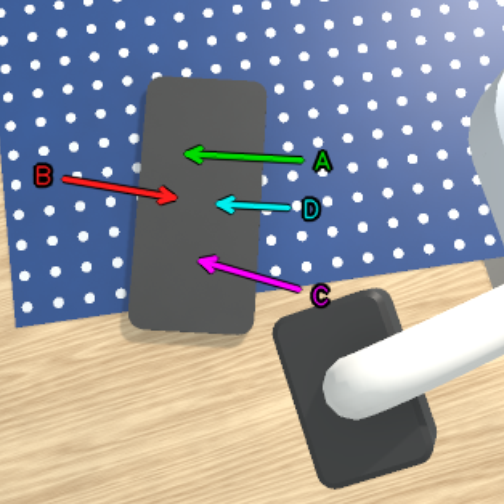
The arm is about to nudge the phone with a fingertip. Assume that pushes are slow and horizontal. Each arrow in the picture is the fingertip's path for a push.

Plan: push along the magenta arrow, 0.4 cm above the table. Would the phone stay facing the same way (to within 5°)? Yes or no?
No
